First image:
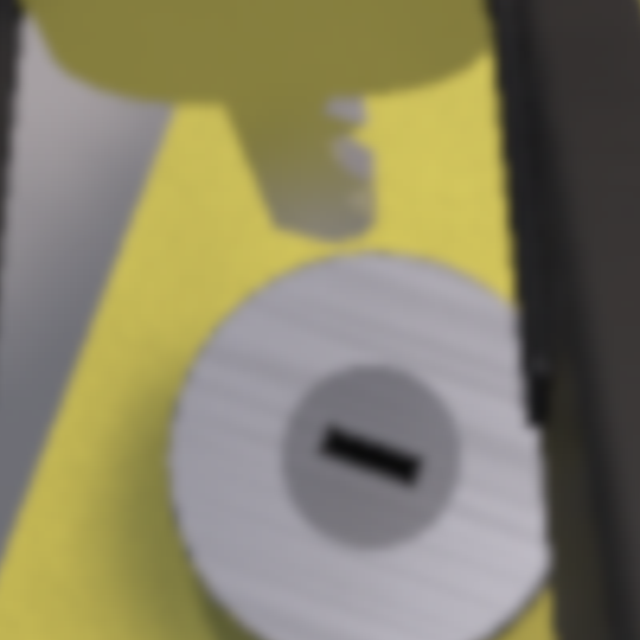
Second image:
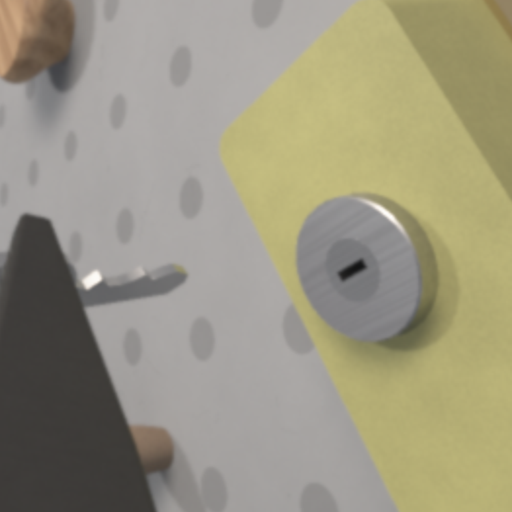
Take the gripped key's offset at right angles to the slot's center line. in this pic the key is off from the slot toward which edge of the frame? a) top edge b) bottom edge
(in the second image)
a
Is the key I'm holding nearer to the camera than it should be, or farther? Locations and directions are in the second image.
It's farther than it should be.
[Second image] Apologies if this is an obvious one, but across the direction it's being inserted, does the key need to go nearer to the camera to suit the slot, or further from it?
nearer
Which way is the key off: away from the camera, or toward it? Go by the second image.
away
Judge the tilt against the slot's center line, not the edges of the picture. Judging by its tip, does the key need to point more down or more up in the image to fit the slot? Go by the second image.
up
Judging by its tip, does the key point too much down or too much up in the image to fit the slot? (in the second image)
down
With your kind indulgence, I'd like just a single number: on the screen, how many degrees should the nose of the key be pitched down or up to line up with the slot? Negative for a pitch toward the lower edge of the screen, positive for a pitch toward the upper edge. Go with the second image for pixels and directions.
+5°
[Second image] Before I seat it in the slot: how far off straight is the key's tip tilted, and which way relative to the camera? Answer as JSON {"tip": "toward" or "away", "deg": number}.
{"tip": "toward", "deg": 3}
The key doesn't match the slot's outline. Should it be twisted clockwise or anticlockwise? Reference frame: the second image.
clockwise
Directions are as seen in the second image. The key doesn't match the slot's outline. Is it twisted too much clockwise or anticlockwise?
anticlockwise
